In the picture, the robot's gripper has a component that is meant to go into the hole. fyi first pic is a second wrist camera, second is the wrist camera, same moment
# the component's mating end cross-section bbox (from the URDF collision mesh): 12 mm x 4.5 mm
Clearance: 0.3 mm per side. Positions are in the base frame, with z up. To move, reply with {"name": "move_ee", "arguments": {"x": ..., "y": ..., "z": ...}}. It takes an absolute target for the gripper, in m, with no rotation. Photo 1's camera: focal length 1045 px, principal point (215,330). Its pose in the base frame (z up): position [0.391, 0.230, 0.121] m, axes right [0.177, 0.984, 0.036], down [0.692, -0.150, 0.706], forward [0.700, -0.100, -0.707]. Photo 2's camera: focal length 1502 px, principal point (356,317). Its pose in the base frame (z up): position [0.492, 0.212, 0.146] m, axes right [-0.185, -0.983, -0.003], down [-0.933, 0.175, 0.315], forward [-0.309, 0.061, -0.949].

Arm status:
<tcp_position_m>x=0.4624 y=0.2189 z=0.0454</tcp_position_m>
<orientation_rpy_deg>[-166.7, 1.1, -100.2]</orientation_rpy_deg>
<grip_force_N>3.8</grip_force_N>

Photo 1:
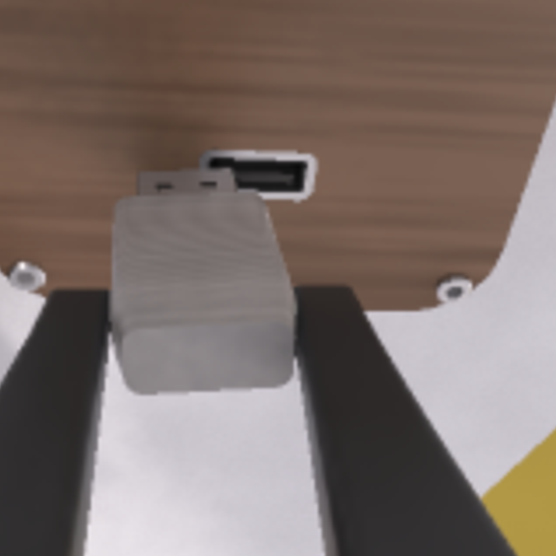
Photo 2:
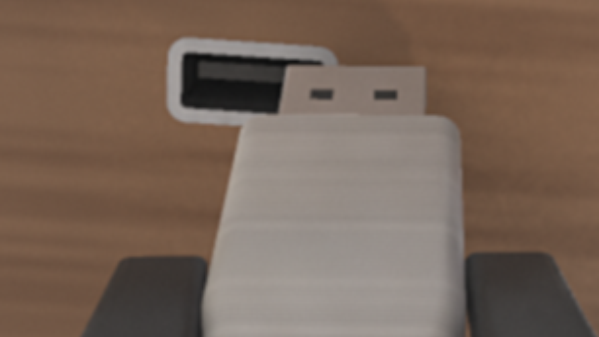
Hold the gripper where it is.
{"name": "move_ee", "arguments": {"x": 0.4624, "y": 0.2189, "z": 0.0454}}
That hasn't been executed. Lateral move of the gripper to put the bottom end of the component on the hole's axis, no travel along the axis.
{"name": "move_ee", "arguments": {"x": 0.4641, "y": 0.2280, "z": 0.0454}}
